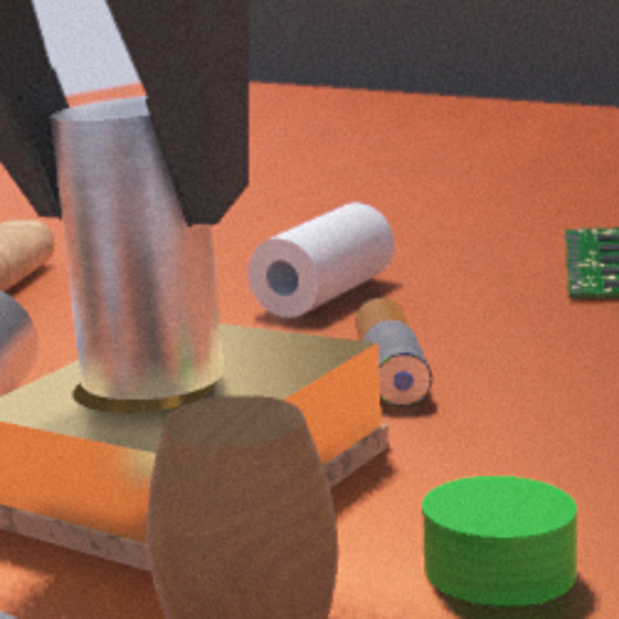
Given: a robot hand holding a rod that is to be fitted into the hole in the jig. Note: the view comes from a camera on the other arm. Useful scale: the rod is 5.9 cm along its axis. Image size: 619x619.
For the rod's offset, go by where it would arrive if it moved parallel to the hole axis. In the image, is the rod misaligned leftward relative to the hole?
No
